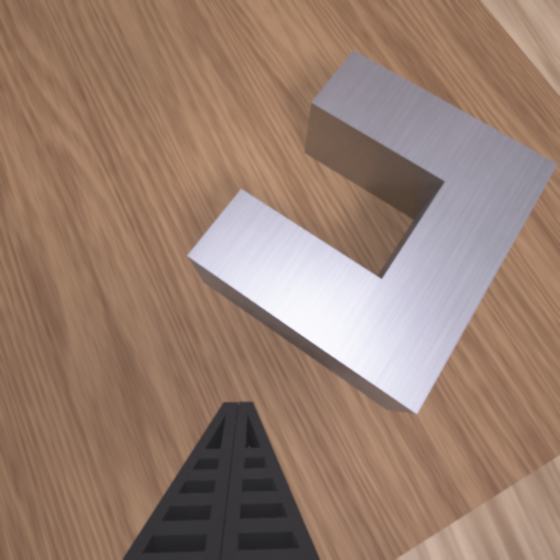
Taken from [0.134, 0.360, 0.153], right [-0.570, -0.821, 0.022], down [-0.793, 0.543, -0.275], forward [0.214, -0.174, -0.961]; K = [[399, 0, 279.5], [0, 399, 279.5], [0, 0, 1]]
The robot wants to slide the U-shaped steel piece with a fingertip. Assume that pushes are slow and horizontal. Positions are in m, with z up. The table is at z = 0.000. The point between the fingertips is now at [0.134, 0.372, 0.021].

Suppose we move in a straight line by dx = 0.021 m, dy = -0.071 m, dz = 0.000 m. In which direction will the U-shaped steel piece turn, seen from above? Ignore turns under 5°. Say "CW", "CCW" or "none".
none

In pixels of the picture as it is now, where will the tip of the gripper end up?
[376, 244]

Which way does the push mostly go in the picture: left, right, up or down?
up
